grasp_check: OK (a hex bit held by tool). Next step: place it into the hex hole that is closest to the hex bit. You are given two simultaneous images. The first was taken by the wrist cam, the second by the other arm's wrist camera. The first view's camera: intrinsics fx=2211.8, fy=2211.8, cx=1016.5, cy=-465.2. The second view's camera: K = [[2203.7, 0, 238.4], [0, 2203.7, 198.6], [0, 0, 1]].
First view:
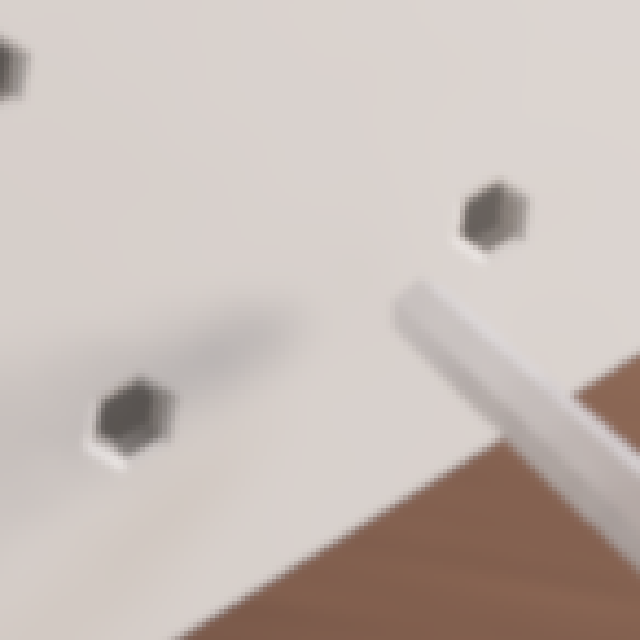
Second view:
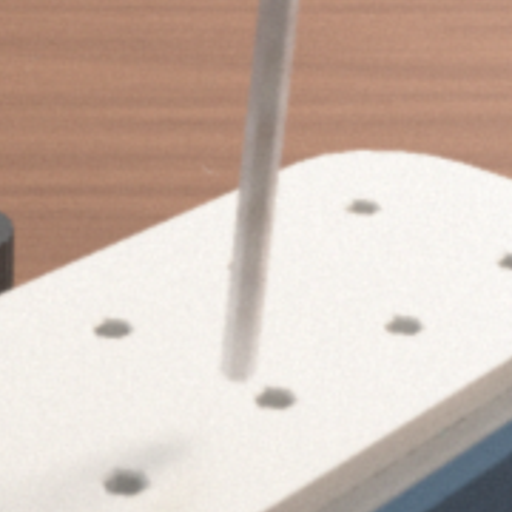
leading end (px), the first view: (418, 307)
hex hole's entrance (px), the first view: (491, 220)
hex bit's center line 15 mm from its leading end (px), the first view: (520, 401)
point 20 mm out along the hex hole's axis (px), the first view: (627, 307)
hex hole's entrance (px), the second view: (273, 397)
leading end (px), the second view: (237, 376)
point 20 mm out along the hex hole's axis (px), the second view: (286, 194)
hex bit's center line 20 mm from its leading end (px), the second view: (260, 169)
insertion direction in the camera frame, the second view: [-0.05, 0.92, 0.40]
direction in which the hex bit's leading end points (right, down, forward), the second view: [-0.10, 0.90, 0.43]
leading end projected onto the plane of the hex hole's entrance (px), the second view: (234, 424)
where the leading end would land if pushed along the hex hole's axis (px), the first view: (392, 286)
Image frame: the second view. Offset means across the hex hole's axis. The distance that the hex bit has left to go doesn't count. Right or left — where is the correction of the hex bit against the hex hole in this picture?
Right
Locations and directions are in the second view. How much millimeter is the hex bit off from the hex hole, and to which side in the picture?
3.3 mm to the left
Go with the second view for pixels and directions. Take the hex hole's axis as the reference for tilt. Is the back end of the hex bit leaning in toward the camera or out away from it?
toward
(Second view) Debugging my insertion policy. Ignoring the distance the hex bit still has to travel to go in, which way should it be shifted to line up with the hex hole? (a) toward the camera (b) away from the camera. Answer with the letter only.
b
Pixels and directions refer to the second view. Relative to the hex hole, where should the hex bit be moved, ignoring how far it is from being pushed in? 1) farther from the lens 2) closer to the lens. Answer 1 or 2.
1
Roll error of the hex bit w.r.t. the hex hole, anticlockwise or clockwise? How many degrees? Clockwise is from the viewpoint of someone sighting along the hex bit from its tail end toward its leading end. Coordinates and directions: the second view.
anticlockwise, 10 degrees
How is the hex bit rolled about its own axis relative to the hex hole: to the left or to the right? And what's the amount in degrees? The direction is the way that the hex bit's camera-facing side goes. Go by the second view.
right, 10 degrees
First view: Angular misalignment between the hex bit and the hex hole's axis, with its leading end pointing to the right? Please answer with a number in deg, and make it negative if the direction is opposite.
-1
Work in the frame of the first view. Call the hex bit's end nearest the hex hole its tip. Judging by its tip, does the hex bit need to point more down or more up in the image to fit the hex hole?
down
